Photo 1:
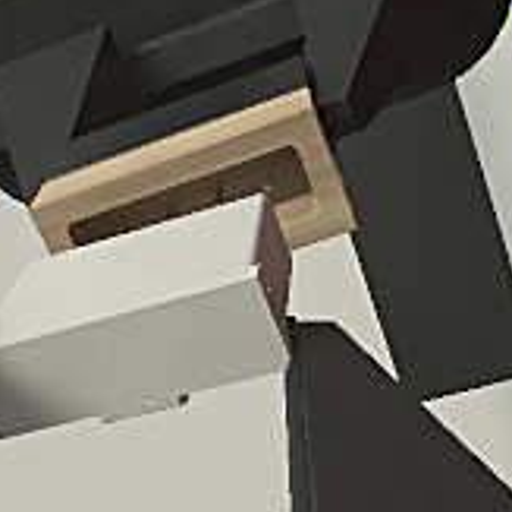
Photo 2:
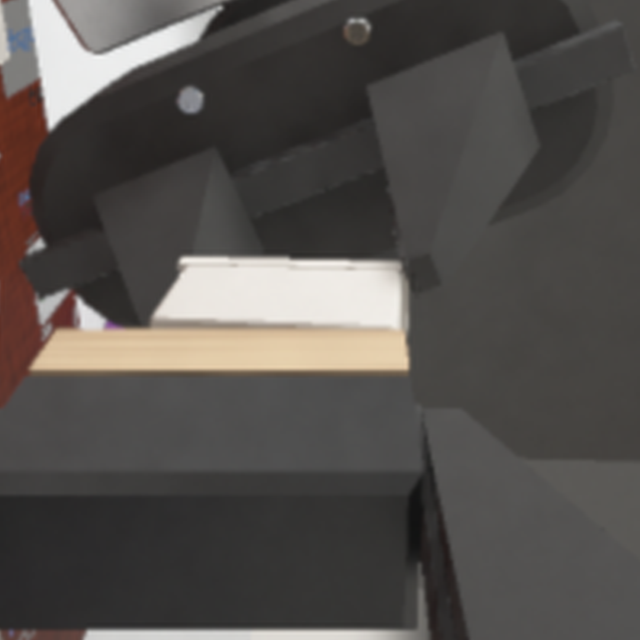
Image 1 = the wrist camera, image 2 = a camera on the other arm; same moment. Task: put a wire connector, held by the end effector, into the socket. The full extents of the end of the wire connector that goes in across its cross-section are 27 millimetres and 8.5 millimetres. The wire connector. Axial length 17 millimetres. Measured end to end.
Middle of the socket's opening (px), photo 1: (192, 219)
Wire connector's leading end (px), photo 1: (158, 263)
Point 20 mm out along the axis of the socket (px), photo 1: (176, 315)
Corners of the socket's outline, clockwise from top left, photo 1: (64, 225), (294, 142), (322, 214), (97, 291)
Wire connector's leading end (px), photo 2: (272, 357)
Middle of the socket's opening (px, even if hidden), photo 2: (233, 397)
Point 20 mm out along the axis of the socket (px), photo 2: (253, 311)
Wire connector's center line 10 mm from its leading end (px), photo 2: (286, 317)
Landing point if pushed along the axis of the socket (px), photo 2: (265, 396)
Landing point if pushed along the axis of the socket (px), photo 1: (165, 228)
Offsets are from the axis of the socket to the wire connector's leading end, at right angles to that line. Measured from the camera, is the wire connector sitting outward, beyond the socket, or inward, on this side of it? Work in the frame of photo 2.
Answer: Inward
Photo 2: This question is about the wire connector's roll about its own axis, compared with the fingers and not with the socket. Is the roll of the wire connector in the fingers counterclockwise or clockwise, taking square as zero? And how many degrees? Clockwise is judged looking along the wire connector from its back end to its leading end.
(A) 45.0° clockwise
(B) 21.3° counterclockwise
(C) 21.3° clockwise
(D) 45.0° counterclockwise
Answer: B
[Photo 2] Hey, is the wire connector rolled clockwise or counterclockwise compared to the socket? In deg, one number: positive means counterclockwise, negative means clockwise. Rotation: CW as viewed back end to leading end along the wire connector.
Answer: -0.6
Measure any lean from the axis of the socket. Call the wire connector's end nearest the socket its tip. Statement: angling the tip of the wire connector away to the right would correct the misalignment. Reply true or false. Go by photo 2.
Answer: true
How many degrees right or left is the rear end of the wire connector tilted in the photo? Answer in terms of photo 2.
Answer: 5.5° right.
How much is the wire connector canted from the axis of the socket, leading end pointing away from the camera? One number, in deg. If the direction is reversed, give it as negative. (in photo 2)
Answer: +1.4
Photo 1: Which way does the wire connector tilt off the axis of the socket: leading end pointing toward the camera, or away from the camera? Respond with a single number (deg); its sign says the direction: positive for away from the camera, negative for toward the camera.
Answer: -2.9
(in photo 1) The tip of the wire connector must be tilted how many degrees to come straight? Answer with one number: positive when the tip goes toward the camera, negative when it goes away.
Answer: -2.9°
